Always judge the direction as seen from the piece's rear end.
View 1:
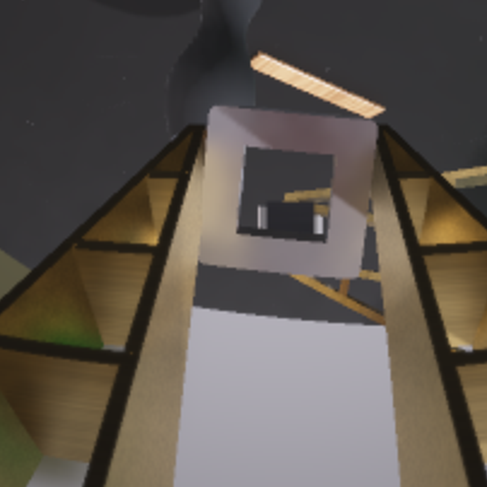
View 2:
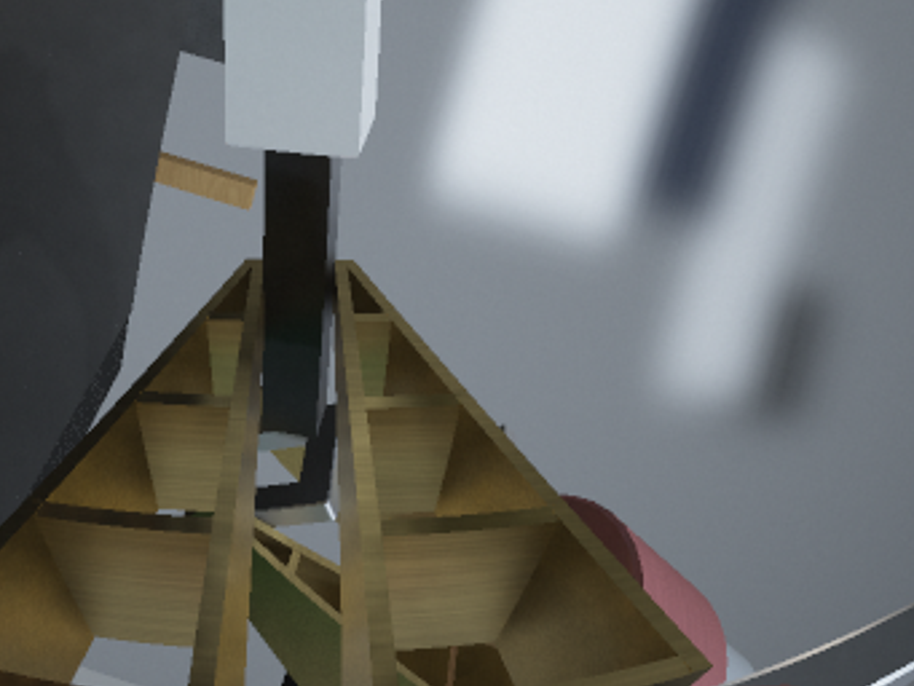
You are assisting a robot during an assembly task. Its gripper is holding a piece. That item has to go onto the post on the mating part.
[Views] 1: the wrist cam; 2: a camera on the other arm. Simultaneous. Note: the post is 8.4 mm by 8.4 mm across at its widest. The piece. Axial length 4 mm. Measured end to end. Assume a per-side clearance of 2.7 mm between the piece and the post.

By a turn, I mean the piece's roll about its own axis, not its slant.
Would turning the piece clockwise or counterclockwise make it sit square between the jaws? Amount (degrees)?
Counterclockwise, 6 degrees

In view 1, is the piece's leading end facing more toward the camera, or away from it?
Away

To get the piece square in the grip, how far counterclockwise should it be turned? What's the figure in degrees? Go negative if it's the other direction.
6
